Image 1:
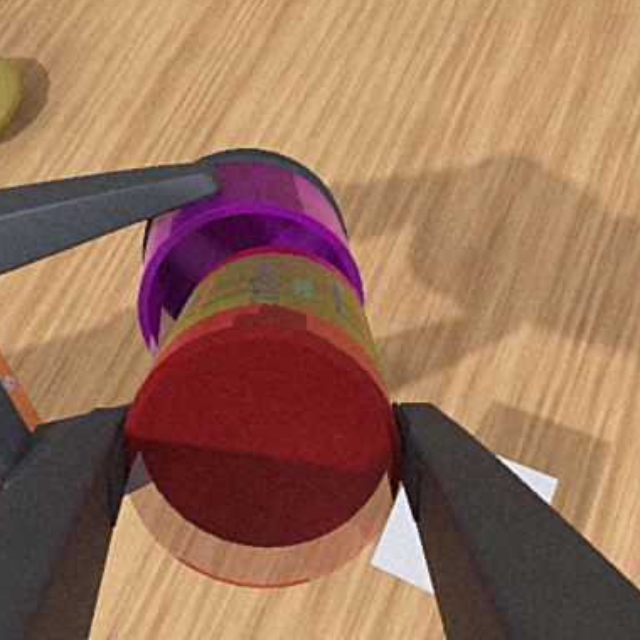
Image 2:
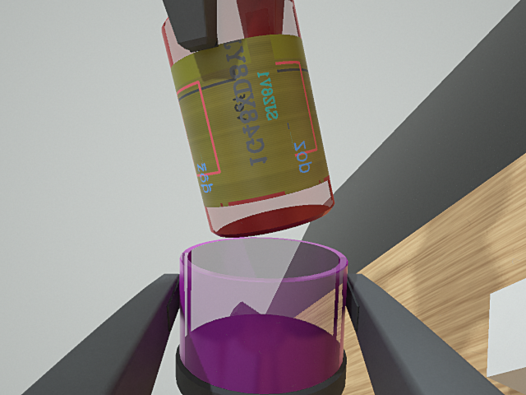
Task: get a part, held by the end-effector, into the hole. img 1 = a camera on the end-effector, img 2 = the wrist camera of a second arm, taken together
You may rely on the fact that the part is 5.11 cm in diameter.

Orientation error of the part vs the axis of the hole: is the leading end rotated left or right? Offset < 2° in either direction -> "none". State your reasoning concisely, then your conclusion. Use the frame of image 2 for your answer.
Leading end at [273, 219]
50 mm back along its center line: [245, 96]
If it were straight, that would be at [276, 93]
The difference has a component of 31.1 px left
At about 2.56 px/mm, that's 31.1 / 2.56 = 12.1 mm
Its back end leans asin(12.1 / 50) = 14° that way, so its leading end points right
Answer: right

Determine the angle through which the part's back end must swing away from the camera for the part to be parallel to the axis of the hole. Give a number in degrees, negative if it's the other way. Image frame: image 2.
1

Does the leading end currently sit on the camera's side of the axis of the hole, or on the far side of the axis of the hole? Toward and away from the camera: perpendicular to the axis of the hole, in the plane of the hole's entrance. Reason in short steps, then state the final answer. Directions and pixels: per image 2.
Image 2: leading end at [273, 219], hole at [263, 254]
Image 1: leading end at [275, 335], hole at [251, 309]
Let g be the gap along the axis, d the offset away from image 2's camera, and s the offset to the right in image 2
s ≈ 3.3 mm
In image 2 it looks 14.2 mm out along the axis: 0.97 g + 0.25 d = 14.2
In image 1 it looks 5.7 mm across the axis (right is positive): 0.96 d + 0.27 s = 5.7
Solving: g = 13.3 mm, d = 5.0 mm
Answer: far side

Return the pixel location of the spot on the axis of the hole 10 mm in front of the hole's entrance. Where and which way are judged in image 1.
[253, 326]

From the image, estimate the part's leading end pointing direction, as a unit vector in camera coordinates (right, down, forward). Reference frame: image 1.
[0.06, -0.17, 0.98]

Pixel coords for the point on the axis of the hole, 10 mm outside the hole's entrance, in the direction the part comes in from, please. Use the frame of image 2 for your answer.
[264, 229]

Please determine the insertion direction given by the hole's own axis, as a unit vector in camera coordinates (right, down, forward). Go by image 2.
[-0.03, 0.99, 0.12]

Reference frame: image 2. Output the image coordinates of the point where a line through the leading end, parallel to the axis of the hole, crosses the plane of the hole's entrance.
[272, 251]

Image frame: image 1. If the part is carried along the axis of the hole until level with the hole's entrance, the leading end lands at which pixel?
[271, 313]

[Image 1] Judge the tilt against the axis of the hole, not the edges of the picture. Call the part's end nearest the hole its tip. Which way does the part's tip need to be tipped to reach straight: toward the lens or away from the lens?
Toward the lens, by 13°.

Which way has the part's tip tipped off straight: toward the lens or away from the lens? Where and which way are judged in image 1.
Away from the lens, by 13°.
